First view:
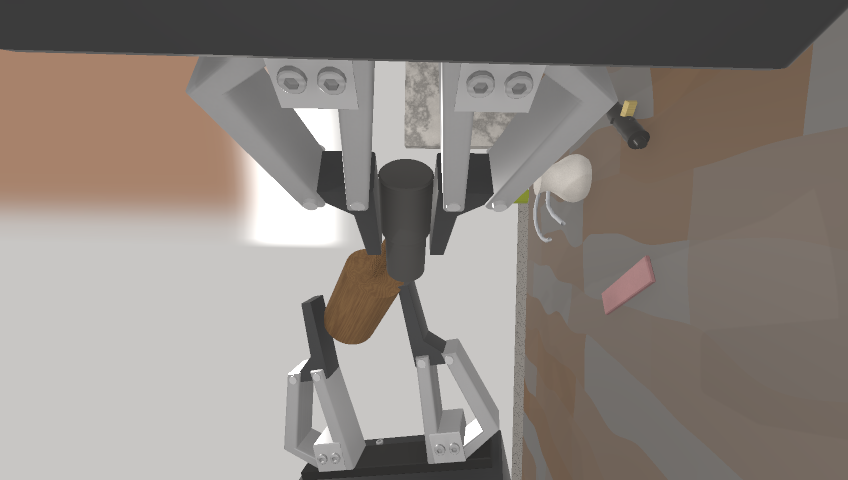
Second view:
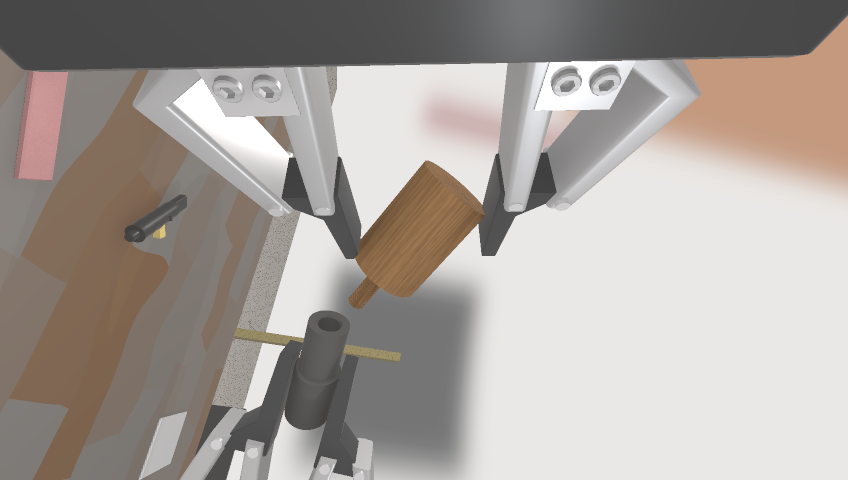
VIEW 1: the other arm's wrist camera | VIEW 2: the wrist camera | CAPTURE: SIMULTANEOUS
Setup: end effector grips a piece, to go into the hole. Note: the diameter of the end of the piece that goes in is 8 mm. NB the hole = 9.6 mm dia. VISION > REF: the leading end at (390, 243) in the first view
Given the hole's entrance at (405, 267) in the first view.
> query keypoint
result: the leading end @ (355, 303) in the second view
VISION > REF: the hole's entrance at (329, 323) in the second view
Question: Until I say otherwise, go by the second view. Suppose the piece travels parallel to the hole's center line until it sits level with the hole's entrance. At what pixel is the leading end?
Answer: (354, 305)
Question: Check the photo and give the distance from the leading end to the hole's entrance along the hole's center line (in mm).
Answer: 1.5 mm
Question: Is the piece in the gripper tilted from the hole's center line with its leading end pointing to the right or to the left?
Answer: left
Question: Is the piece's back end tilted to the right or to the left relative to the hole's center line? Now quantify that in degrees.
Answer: right, 22 degrees
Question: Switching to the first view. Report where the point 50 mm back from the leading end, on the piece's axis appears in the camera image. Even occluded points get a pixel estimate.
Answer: (360, 300)
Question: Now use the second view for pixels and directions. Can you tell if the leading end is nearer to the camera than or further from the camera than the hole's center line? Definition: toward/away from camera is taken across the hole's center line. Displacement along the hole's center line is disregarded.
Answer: further
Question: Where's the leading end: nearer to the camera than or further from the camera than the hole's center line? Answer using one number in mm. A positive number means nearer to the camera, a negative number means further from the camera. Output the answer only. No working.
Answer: -16.7
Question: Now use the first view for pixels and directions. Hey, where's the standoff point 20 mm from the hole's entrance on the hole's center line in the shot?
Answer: (405, 293)
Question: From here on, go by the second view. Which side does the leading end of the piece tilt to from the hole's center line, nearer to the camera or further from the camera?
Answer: further
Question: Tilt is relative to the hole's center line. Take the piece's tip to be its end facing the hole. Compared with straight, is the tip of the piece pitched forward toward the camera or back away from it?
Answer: The tip is pitched back away from the camera.
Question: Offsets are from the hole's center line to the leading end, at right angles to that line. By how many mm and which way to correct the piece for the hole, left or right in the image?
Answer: 8.6 mm left
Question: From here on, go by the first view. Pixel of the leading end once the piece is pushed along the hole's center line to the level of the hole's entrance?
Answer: (390, 241)
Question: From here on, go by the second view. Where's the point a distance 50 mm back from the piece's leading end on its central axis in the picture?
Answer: (422, 225)
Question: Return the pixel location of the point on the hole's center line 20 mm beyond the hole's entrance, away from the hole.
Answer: (339, 283)
